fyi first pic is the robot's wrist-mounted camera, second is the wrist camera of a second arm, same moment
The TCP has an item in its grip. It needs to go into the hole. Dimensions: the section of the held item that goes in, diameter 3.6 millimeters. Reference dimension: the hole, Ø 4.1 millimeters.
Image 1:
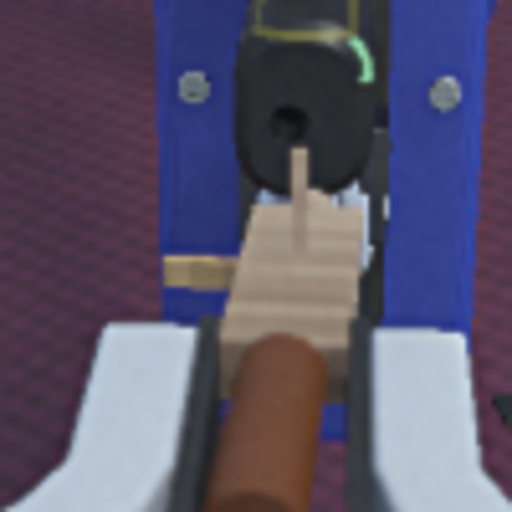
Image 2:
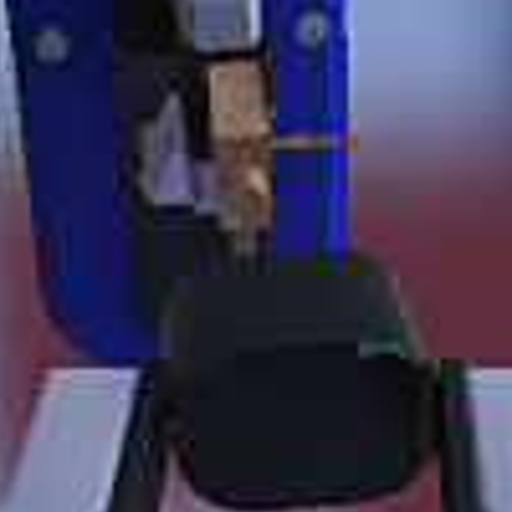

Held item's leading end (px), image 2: (248, 204)
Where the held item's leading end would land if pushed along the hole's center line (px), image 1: (320, 126)
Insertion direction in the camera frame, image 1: [0.01, -0.49, 0.87]

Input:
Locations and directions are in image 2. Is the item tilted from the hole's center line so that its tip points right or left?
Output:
Left

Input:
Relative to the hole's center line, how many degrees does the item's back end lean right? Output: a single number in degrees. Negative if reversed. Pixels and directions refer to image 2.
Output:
+2
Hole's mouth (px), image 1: (289, 124)
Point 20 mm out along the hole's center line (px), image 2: (249, 228)
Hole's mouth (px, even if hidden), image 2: (274, 335)

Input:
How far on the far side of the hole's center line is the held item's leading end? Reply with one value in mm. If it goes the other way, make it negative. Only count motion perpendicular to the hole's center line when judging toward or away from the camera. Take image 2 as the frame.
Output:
-3.0
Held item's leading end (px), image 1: (313, 207)
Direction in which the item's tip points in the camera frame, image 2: [0.12, 0.47, -0.87]
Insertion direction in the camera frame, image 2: [0.16, 0.50, -0.85]
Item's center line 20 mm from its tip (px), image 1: (294, 309)
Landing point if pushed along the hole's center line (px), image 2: (272, 302)
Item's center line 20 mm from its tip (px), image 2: (236, 128)

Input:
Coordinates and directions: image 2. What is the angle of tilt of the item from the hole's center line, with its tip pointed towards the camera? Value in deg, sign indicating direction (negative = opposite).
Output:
+2

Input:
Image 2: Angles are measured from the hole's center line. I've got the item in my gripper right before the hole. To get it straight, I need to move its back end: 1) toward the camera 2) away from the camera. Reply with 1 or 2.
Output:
1

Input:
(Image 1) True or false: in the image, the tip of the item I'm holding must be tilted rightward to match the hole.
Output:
False

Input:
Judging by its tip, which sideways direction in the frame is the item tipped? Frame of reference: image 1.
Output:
Right
